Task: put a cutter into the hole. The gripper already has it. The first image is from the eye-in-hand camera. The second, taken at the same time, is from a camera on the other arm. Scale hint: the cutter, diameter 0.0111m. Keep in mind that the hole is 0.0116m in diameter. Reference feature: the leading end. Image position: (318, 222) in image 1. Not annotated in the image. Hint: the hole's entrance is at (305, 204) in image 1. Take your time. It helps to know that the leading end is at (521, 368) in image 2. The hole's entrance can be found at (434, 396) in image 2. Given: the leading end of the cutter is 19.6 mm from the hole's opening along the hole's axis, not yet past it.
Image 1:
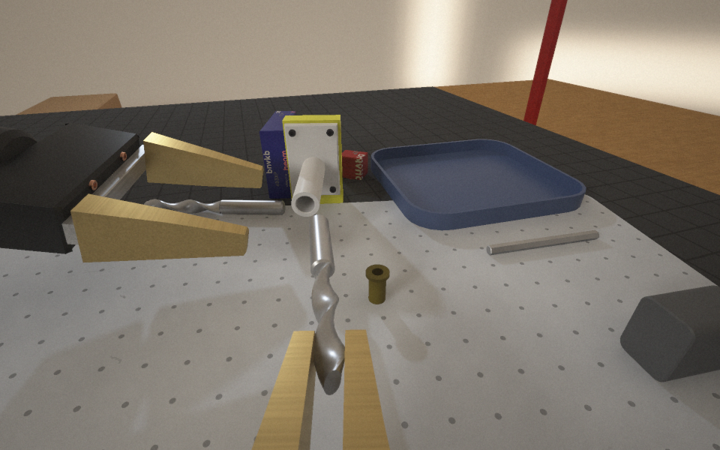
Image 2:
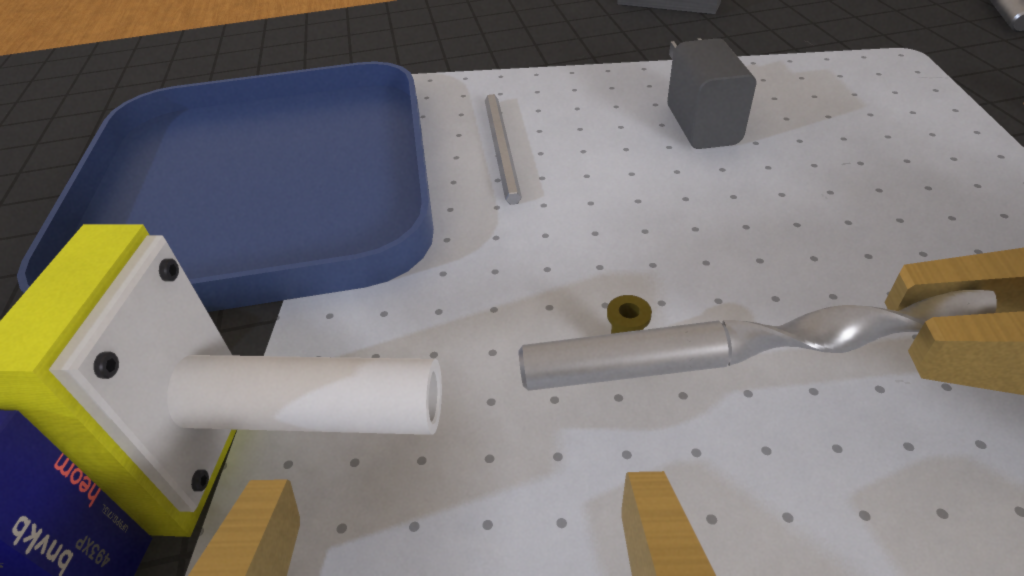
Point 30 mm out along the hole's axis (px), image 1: (299, 230)
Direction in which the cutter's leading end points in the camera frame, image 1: [-0.14, -0.45, 0.88]
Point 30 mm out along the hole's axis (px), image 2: (563, 399)
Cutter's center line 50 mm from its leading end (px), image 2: (729, 342)
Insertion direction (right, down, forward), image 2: [-1.00, -0.01, 0.09]
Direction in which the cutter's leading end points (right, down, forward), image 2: [-0.99, 0.13, 0.06]
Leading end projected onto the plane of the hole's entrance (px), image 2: (441, 366)
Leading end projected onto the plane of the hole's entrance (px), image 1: (321, 206)
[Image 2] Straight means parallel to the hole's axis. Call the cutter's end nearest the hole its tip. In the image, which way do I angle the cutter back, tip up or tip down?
Tip up
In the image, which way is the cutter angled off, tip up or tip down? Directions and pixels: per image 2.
Tip down
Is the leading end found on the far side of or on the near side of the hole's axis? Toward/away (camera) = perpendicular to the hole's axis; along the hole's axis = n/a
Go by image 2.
Far side
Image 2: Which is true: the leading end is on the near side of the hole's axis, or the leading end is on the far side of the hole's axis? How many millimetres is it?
Far side, 6.8 mm
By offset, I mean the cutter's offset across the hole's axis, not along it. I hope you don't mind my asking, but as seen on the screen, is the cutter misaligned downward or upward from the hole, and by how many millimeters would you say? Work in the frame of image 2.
Upward, 7.0 mm
